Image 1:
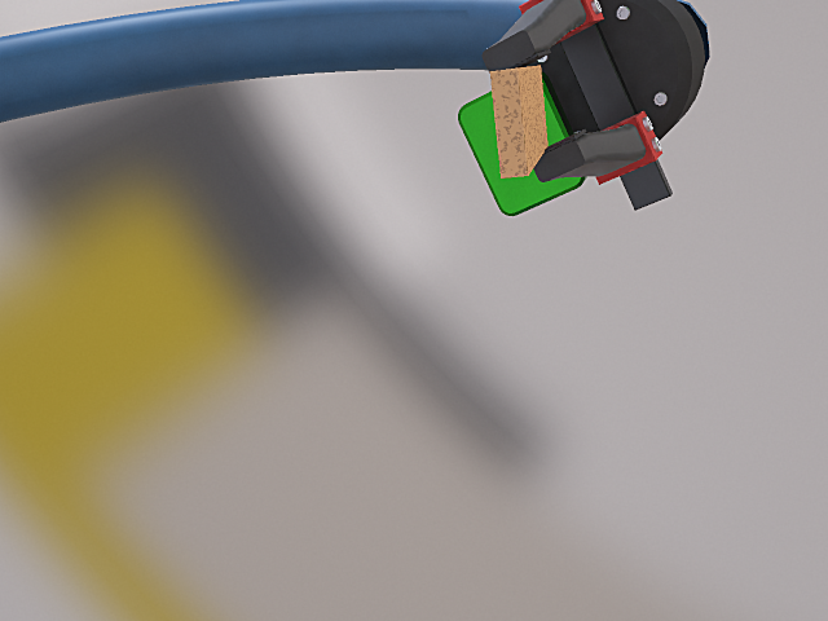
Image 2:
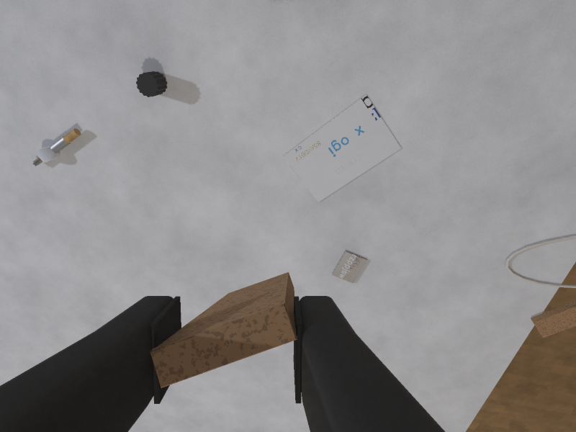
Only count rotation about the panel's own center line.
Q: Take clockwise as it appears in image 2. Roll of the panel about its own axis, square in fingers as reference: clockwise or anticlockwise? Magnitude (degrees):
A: Anticlockwise, 19°
